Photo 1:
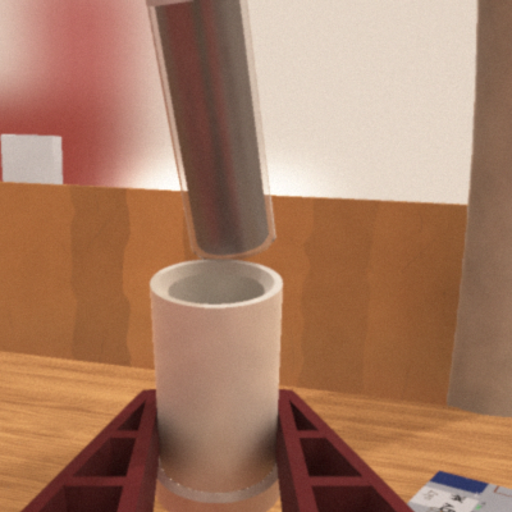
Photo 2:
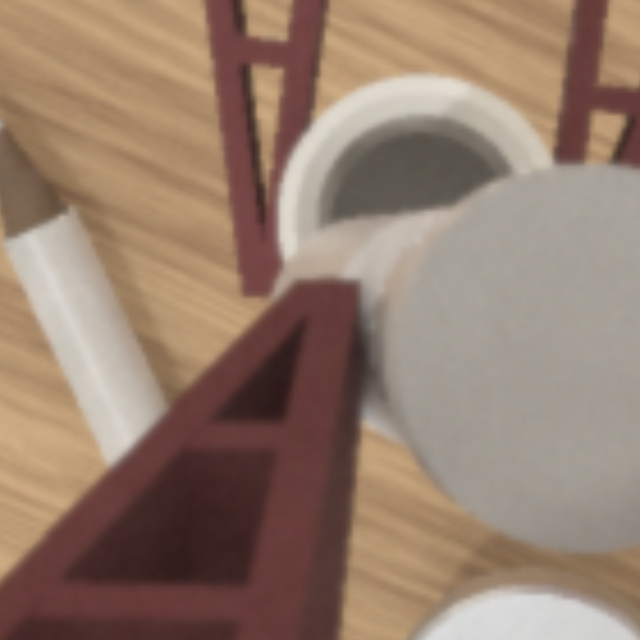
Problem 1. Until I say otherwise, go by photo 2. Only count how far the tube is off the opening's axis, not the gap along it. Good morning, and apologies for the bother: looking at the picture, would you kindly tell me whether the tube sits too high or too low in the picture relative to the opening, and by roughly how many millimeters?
Too low, by 8 mm

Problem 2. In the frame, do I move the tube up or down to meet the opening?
up

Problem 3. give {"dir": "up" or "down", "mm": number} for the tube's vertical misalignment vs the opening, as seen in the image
{"dir": "down", "mm": 8}

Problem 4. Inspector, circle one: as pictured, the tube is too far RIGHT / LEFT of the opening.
Left

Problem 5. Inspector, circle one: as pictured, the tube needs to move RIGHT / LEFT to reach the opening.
Right

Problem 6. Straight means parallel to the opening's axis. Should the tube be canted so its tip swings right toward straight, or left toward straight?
Right

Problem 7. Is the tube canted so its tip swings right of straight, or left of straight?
Left
